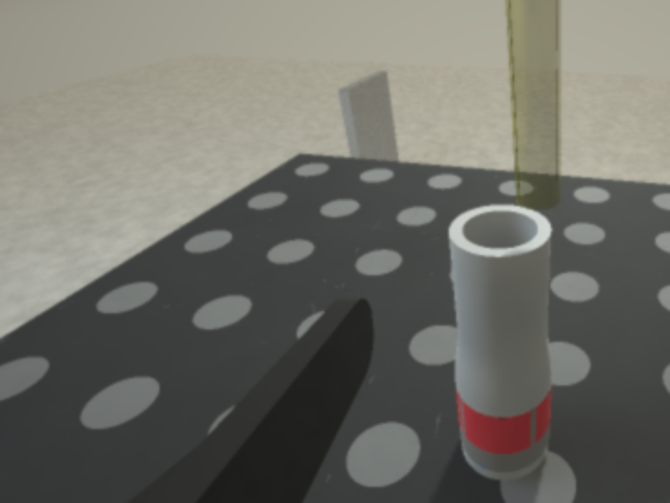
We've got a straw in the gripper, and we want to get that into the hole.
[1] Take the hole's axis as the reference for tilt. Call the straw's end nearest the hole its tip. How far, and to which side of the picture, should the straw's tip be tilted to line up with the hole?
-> 3° to the left
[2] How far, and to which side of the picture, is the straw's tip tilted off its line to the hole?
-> 3° to the right
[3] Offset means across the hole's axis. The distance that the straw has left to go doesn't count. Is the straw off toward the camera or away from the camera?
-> toward the camera
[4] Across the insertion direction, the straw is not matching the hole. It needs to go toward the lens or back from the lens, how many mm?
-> Back from the lens, 2.0 mm.
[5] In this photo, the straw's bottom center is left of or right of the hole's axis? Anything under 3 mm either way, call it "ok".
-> right
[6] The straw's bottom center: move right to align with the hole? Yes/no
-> no
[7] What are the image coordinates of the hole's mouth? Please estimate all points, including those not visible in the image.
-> (500,228)
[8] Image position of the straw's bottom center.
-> (538,200)
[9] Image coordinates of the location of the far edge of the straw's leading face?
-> (537,190)
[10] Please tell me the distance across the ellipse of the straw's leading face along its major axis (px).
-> 44
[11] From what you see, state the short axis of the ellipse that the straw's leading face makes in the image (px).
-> 19
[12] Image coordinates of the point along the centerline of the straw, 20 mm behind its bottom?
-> (536,115)
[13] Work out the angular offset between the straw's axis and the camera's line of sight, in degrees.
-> 64
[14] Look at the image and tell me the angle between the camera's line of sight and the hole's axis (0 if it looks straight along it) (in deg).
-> 60
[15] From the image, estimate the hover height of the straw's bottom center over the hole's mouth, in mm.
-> 8.8
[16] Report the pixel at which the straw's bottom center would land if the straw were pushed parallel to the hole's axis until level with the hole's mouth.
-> (537,232)
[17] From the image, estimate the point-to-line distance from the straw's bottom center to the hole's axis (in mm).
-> 9.4
